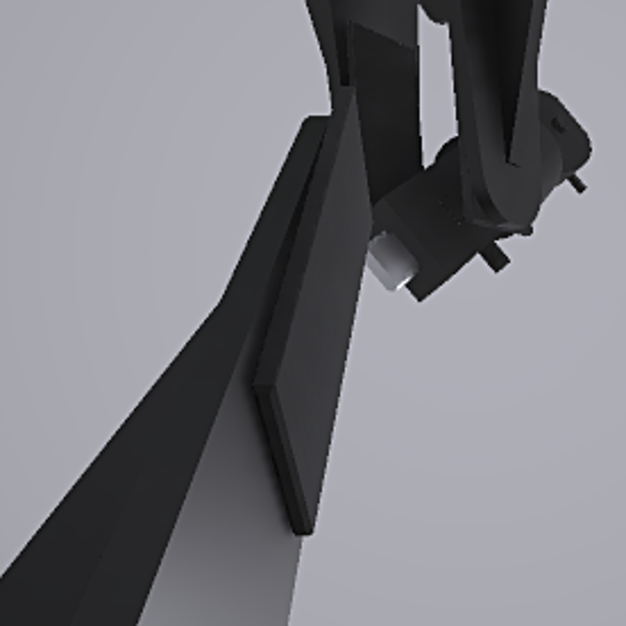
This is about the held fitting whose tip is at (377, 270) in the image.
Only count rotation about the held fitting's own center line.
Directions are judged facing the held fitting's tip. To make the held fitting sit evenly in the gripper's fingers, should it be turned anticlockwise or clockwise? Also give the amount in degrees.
22 deg clockwise

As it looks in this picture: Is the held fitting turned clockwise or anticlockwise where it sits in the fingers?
Anticlockwise
